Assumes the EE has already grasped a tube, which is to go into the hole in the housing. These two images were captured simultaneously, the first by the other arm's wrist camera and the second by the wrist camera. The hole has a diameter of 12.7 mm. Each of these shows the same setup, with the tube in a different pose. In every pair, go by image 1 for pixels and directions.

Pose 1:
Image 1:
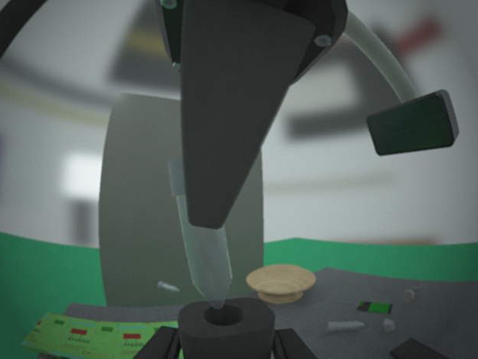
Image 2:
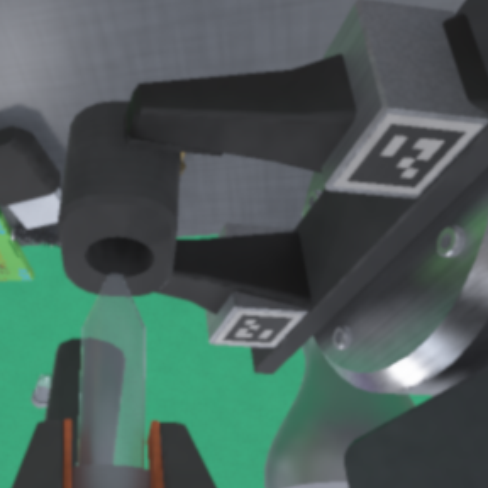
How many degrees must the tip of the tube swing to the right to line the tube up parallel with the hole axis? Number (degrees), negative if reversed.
-8
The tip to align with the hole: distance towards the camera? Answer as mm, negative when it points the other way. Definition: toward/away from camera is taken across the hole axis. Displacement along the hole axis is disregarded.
0.3
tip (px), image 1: [218, 306]
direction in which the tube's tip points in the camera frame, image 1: [0.14, 0.99, -0.05]

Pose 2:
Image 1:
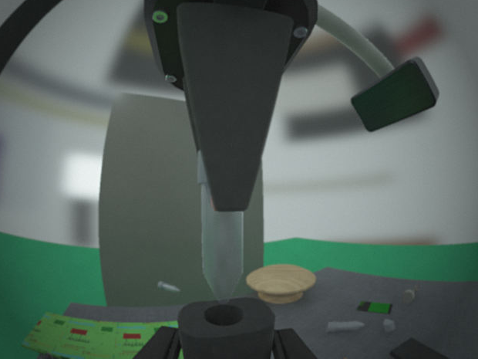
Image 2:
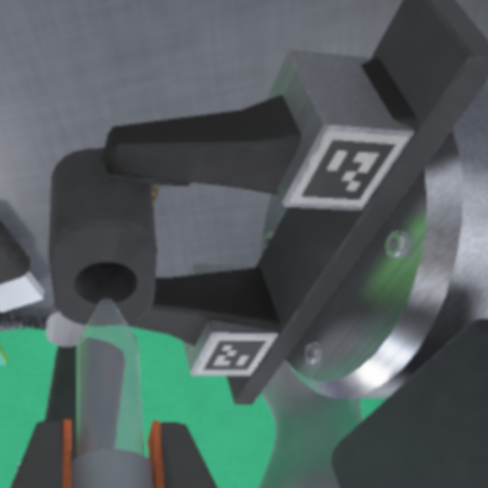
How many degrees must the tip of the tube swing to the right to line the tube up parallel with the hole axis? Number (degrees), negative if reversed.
0
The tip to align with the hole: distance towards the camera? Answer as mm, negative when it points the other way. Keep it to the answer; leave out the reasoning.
0.0
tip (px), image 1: [223, 301]
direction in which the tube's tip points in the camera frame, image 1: [0.01, 0.99, -0.13]

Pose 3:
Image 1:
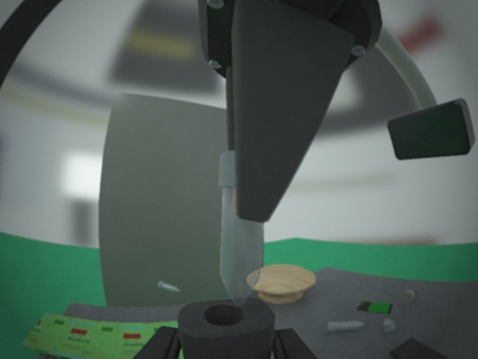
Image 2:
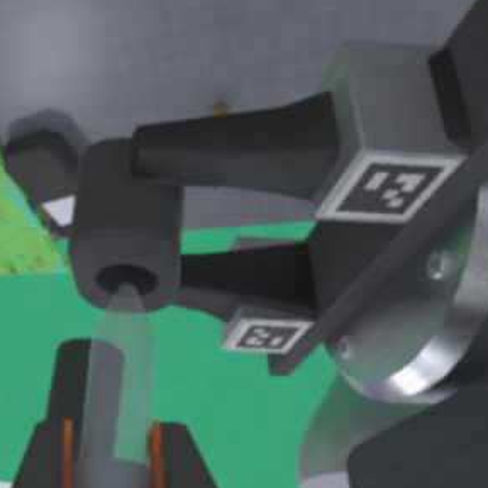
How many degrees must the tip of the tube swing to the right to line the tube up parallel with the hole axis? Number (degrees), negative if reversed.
2
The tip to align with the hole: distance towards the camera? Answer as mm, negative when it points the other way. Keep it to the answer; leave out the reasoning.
0.2
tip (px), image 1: [238, 303]
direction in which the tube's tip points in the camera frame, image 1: [-0.03, 0.99, -0.12]

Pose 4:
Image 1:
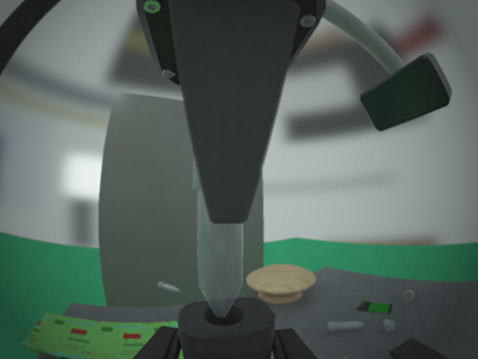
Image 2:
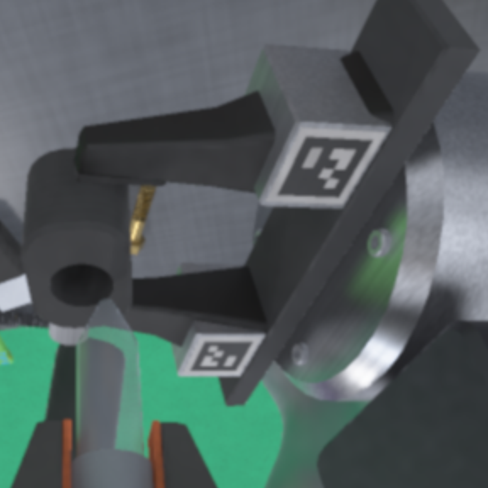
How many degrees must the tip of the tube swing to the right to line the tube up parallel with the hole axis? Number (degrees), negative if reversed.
1
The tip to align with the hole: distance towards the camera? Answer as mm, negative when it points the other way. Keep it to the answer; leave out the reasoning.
-5.0
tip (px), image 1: [221, 314]
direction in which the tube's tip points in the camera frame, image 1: [0.00, 0.99, -0.12]

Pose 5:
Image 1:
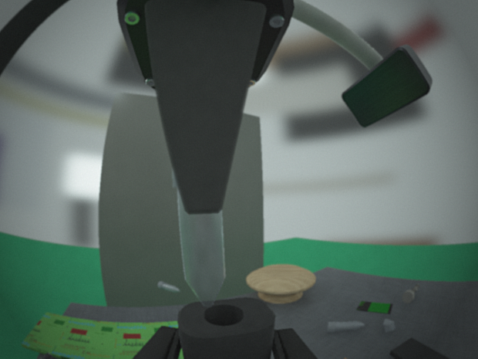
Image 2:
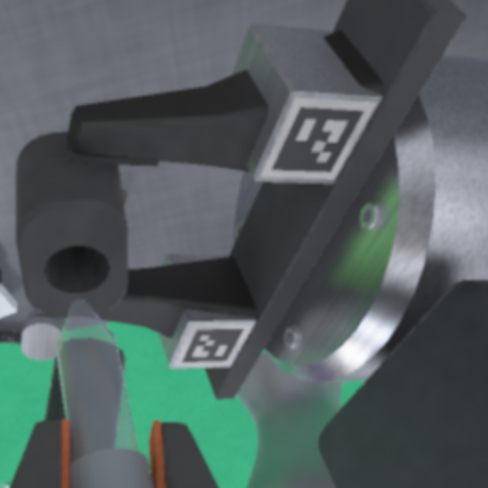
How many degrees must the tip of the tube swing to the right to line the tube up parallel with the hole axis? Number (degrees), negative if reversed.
-2
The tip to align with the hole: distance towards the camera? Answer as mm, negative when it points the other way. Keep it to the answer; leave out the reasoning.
-0.6
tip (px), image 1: [208, 304]
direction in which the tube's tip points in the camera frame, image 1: [0.04, 1.00, -0.05]

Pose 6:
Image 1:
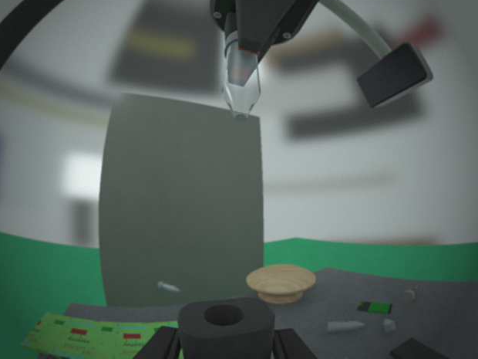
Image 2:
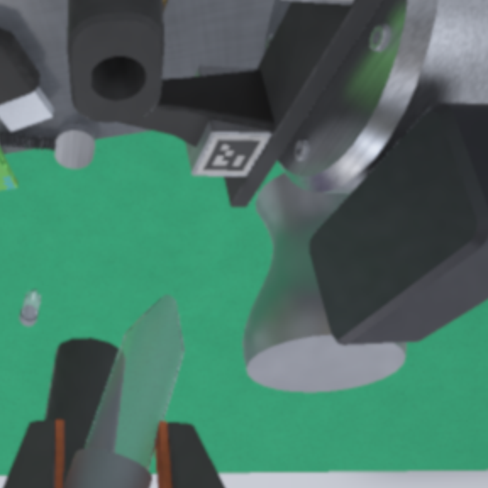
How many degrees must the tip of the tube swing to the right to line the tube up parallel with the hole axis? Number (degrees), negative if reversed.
3
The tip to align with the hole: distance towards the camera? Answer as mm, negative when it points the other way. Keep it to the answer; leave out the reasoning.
-7.9
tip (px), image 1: [240, 117]
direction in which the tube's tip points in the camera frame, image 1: [-0.04, 0.89, -0.45]
